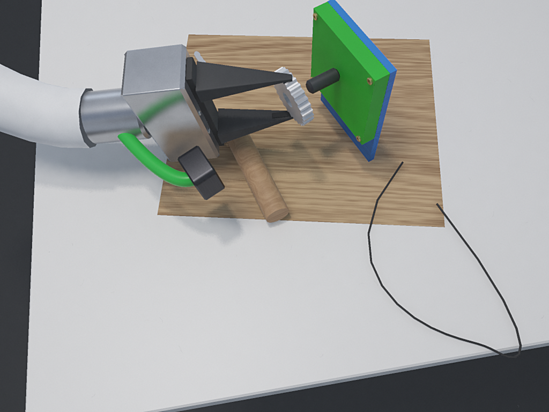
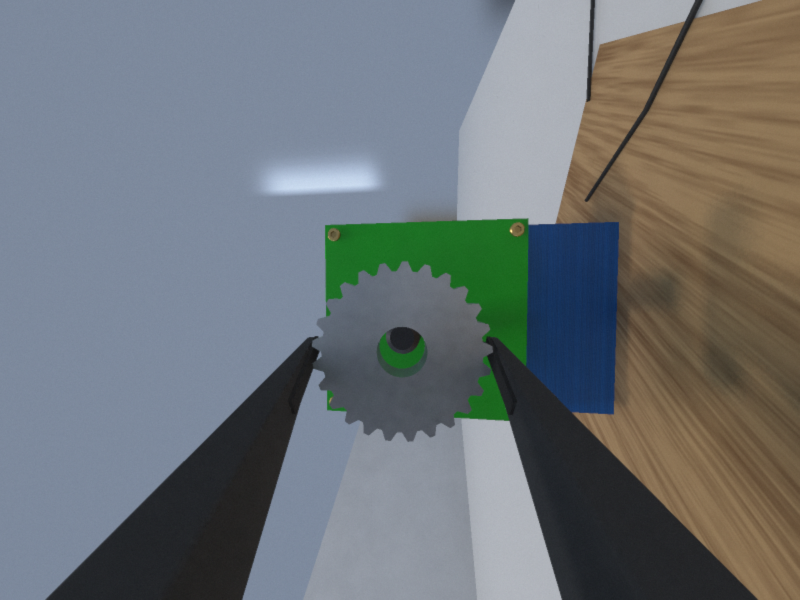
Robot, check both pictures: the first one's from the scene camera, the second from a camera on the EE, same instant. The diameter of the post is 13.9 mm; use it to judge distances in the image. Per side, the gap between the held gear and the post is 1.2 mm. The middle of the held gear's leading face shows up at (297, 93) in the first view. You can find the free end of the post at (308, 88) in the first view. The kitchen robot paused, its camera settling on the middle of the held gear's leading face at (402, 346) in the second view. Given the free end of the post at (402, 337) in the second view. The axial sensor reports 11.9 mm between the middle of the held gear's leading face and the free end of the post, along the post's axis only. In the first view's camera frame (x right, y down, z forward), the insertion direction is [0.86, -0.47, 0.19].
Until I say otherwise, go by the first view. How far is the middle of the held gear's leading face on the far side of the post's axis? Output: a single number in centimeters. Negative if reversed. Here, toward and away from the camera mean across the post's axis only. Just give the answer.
+0.2
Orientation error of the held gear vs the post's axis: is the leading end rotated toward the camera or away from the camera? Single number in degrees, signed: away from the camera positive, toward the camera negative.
-5
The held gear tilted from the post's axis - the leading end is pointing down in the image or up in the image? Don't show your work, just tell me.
Up
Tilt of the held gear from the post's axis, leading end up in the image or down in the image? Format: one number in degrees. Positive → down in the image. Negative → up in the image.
-5
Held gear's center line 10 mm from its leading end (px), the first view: (288, 99)
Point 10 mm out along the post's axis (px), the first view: (299, 92)
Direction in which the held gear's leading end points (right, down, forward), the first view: [0.84, -0.54, 0.08]
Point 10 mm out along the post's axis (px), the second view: (398, 342)
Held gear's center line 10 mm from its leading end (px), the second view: (402, 351)
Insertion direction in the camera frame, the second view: [0.14, -0.04, 0.99]
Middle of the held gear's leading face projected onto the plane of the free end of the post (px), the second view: (405, 340)
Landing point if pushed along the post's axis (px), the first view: (307, 88)
